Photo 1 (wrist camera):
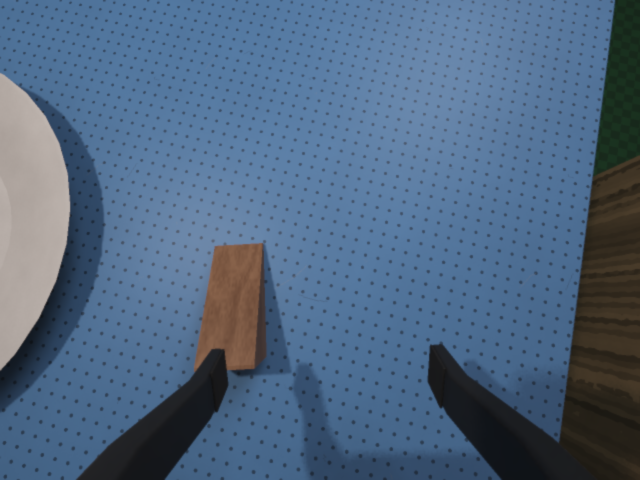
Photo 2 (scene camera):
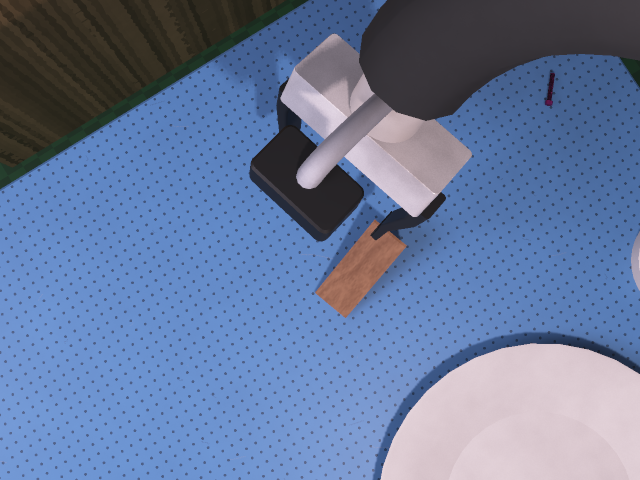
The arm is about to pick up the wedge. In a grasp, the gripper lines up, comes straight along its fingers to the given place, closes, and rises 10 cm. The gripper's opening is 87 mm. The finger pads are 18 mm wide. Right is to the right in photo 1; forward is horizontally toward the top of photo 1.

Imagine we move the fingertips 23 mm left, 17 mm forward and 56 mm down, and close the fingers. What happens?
A finger hits the wedge on the way in.

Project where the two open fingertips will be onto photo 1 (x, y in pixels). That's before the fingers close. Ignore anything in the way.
(219, 318) and (360, 315)

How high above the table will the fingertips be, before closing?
9 mm

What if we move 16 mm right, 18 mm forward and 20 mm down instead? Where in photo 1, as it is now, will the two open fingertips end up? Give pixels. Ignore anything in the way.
(271, 321) and (445, 317)

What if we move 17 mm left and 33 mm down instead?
(213, 354) and (376, 351)

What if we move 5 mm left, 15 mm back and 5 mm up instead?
(209, 408) and (422, 404)

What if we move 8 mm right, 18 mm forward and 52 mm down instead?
(267, 316) and (412, 313)
